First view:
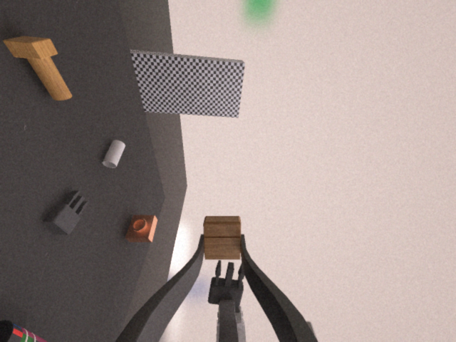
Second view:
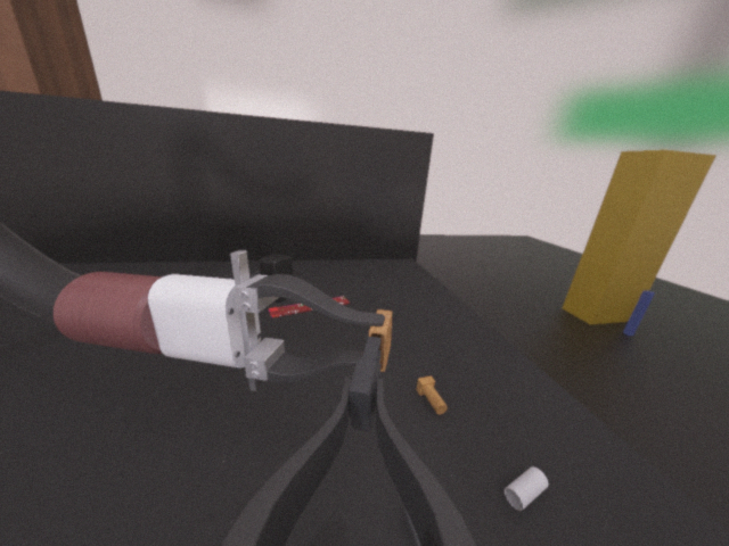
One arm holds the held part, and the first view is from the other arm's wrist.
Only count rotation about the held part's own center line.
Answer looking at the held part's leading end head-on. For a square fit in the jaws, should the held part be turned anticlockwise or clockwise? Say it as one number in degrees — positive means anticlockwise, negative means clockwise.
2
